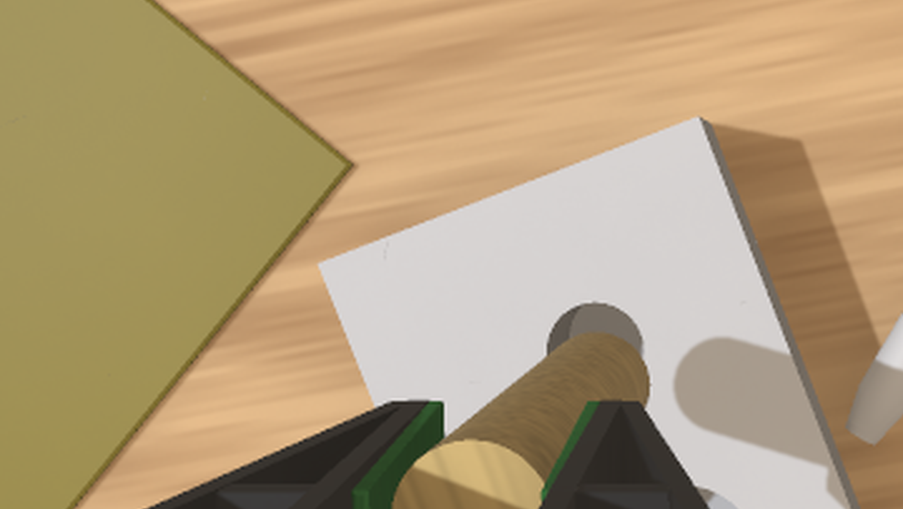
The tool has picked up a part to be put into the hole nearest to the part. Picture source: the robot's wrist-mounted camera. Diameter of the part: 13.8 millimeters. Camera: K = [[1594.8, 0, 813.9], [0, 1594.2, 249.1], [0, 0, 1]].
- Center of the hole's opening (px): (595, 351)
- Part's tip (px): (596, 385)
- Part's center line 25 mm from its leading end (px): (563, 421)
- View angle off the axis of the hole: 10 degrees
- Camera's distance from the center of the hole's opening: 23.4 cm
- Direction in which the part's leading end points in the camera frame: [0.01, -0.08, 1.00]
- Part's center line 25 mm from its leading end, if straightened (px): (565, 413)
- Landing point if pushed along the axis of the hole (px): (621, 362)

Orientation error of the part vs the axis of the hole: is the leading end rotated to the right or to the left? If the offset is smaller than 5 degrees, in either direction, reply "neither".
neither

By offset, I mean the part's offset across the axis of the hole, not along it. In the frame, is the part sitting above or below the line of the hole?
Below

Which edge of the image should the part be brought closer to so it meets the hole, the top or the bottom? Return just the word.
top

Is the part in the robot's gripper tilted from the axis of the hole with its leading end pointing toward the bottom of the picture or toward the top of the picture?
Up

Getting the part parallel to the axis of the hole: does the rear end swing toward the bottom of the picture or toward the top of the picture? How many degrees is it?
2 degrees up

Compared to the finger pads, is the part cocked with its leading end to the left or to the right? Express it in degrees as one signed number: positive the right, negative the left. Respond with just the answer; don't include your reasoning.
1
